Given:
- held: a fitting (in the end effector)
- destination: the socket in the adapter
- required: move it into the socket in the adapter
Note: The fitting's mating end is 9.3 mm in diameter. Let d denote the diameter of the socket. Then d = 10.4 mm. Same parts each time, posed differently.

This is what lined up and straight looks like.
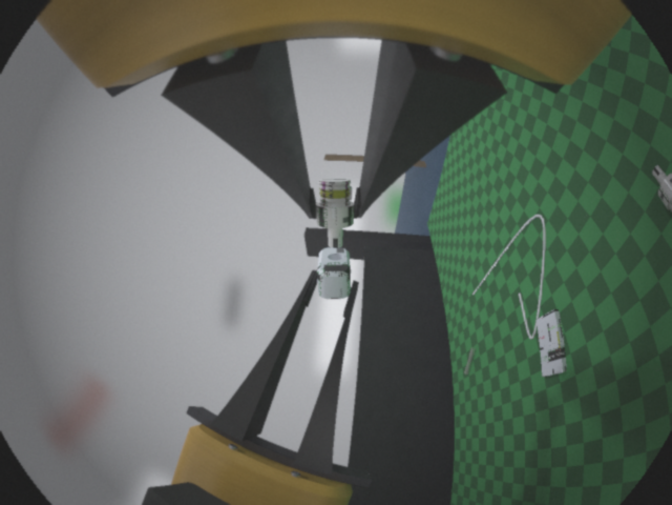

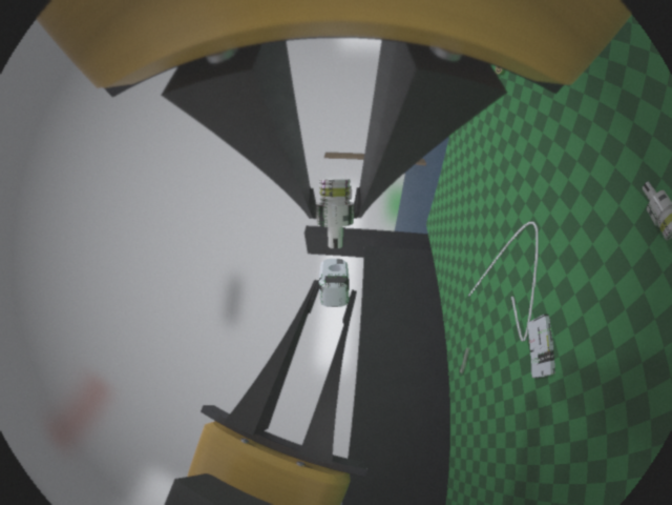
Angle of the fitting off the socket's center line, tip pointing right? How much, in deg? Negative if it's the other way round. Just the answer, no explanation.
0
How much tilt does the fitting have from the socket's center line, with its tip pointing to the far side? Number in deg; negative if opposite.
-6
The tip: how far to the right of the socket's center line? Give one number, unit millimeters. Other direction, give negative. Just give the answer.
0.1
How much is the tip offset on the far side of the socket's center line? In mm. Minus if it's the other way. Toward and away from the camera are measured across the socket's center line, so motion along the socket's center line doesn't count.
-10.4
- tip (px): x=335, y=246
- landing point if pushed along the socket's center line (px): x=335, y=275
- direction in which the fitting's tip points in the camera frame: [0.01, 0.94, 0.35]
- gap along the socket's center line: 21.9 mm

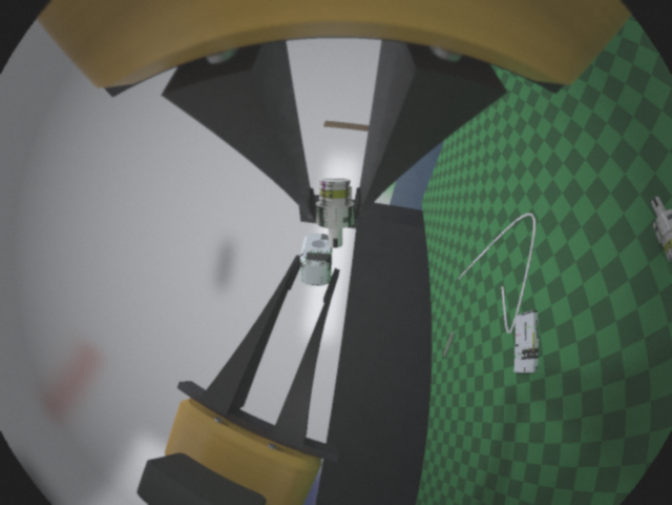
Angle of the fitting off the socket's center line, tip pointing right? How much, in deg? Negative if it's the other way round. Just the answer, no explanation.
4
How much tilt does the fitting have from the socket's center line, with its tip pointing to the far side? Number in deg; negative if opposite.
-8
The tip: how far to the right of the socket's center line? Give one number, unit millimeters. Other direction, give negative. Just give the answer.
10.9
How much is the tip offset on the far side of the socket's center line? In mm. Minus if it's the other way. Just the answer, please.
-7.3
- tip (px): x=335, y=245
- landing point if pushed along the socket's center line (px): x=335, y=250
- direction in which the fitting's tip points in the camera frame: [0.01, 0.90, 0.43]
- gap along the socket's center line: 4.0 mm
